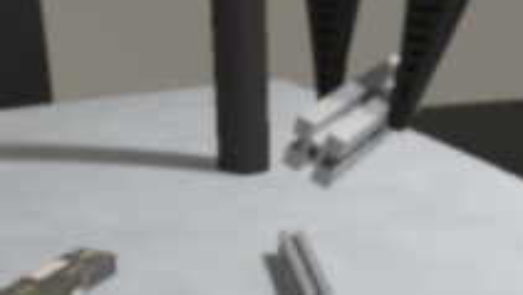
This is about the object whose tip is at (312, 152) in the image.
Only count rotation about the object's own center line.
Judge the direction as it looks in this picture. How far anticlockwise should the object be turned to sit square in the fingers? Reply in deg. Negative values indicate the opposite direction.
22.9
